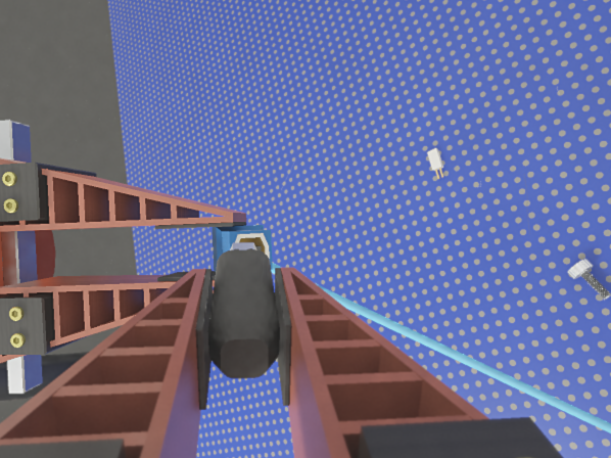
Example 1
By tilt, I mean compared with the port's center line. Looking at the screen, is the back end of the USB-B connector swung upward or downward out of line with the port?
downward

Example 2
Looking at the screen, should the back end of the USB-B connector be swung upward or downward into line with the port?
upward

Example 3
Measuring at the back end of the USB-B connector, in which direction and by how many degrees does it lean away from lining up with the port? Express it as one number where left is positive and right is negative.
+11.0°

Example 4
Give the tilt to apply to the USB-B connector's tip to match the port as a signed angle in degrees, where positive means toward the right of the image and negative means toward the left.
-11.0°

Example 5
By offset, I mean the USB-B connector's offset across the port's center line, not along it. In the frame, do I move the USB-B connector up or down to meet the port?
up

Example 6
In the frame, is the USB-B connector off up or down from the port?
down

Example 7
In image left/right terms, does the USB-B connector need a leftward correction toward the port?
No

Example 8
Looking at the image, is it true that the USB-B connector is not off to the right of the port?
Yes
